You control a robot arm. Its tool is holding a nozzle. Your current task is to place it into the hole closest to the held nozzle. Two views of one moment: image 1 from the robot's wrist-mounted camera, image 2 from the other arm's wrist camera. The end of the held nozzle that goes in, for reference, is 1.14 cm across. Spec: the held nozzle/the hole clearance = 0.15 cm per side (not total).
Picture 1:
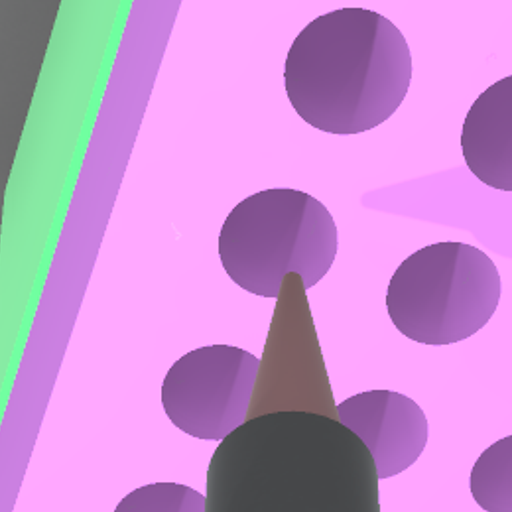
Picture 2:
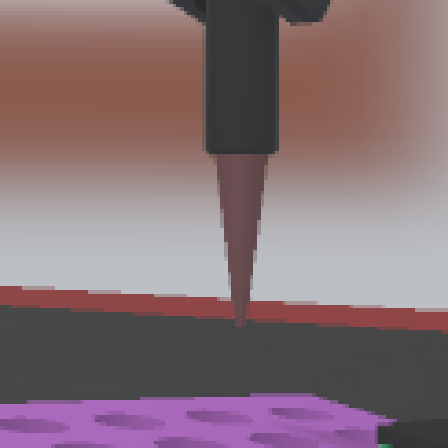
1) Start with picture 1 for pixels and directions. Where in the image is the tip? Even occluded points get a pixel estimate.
[292, 281]
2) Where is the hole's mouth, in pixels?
[278, 244]
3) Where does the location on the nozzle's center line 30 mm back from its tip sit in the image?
[292, 438]
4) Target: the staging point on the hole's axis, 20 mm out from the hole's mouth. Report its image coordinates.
[295, 330]
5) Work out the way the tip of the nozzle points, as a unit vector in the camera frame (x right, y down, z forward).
[0.00, -0.67, 0.74]
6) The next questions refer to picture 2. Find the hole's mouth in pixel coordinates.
[219, 417]
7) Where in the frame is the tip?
[240, 326]
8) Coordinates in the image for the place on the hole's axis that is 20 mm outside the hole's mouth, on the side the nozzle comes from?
[228, 321]
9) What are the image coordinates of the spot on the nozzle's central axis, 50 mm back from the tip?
[241, 89]
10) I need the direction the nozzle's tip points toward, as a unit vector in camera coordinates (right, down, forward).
[-0.01, 1.00, -0.02]
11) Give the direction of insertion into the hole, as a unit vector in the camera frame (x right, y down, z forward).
[-0.09, 1.00, 0.04]
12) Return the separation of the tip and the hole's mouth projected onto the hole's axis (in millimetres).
18.6 mm
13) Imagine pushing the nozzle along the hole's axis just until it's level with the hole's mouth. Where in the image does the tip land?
[232, 414]
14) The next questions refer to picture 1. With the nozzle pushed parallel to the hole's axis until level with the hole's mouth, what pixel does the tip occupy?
[276, 203]
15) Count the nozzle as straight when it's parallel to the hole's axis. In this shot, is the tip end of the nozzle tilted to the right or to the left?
It's tilted to the right.
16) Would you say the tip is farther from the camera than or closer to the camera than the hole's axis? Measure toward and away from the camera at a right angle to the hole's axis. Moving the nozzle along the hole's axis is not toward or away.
closer
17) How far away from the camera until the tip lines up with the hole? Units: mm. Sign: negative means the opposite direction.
+5.3
